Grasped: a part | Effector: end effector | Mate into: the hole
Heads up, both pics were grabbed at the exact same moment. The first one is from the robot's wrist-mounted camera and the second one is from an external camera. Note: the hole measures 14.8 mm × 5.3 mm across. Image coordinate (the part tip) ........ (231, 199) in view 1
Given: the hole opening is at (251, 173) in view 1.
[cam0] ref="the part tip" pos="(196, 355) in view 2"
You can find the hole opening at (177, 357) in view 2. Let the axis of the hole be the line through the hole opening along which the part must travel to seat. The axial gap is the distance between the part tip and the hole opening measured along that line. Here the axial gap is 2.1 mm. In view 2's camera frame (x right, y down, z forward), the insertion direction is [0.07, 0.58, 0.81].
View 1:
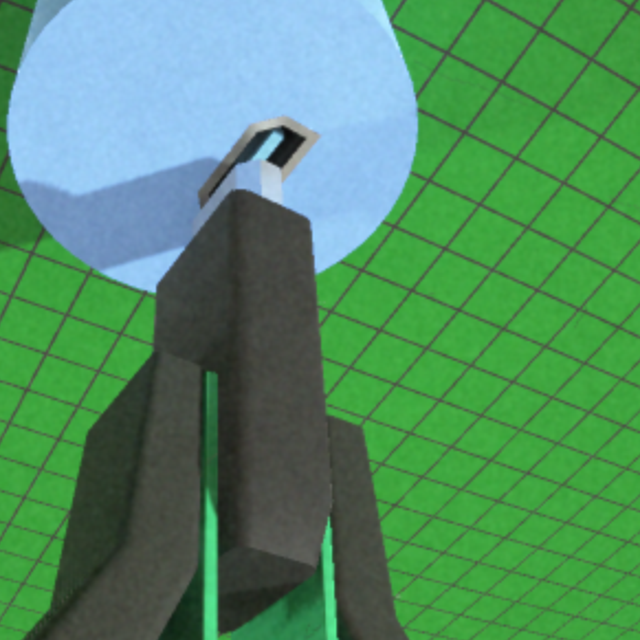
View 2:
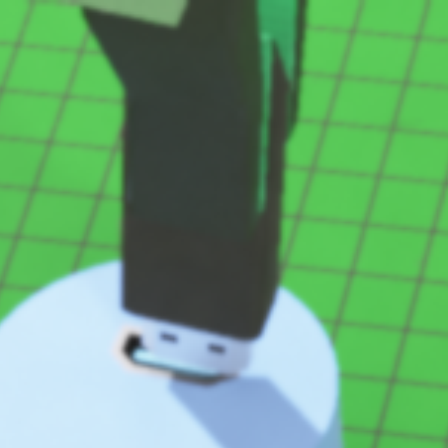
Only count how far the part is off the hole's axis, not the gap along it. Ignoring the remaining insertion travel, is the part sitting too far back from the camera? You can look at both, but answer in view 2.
No.
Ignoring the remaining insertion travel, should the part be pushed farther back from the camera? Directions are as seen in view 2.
Yes.
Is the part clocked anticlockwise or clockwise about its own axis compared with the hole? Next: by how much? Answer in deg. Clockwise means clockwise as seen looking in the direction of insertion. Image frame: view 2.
3° anticlockwise
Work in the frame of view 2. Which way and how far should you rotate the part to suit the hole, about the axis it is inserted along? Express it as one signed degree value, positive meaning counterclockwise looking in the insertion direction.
-3°
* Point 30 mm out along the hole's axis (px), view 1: (267, 354)
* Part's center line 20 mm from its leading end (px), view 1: (231, 329)
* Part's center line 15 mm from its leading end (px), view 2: (200, 267)
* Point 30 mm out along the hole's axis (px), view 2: (156, 179)
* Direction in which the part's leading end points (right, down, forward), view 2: [-0.04, 0.57, 0.82]
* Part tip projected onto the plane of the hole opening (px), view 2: (198, 366)
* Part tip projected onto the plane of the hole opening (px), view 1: (230, 189)
